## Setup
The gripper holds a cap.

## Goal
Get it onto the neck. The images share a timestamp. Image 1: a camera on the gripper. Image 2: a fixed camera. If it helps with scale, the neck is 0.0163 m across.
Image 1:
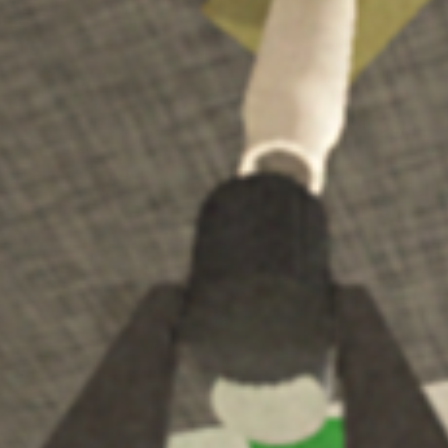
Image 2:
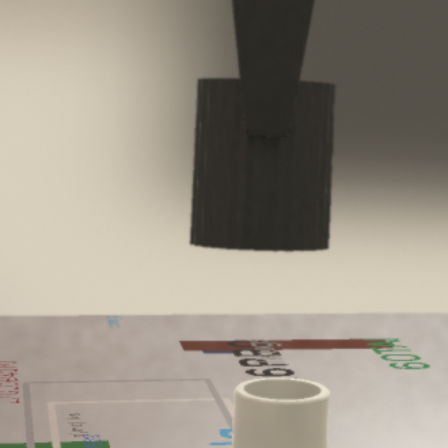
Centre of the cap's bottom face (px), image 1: (262,227)
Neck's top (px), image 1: (280,177)
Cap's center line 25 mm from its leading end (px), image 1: (258,320)
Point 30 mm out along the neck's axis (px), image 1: (262,269)
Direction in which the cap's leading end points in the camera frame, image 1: [0.00, -0.64, 0.77]
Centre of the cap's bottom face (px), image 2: (259,246)
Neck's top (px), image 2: (282,389)
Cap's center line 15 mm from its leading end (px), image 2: (263,157)
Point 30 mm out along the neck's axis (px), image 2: (290,213)
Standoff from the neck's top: 24.4 mm
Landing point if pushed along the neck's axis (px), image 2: (252,389)
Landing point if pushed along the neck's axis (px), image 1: (277,155)
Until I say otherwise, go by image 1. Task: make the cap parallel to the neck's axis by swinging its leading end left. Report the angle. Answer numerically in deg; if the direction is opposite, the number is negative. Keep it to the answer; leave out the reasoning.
-5
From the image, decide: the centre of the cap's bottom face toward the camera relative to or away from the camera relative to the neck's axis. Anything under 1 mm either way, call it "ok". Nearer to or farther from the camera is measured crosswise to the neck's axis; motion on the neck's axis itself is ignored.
Toward
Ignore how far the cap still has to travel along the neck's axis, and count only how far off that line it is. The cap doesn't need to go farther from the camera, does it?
Yes, it does.
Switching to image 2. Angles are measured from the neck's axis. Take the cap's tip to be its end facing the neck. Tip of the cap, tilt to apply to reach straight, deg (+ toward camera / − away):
-6°
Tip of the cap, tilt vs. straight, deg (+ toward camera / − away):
6°
